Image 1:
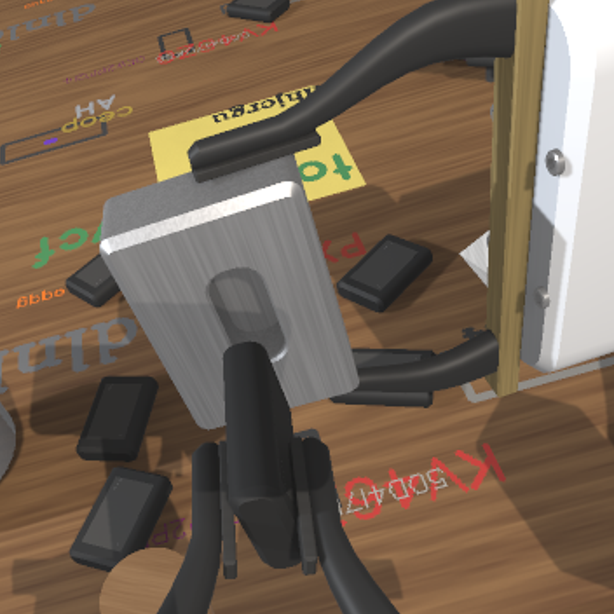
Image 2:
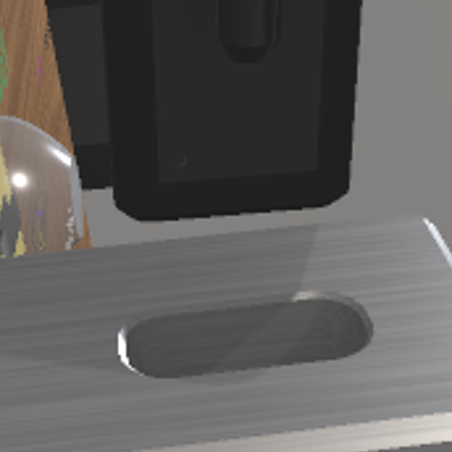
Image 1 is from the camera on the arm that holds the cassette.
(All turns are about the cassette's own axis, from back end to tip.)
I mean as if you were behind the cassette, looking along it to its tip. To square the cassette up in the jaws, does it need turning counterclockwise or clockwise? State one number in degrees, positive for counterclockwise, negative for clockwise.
-17
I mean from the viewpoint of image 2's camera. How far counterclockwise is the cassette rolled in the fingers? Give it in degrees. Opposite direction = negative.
17
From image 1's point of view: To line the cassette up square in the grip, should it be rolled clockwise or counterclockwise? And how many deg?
17° clockwise
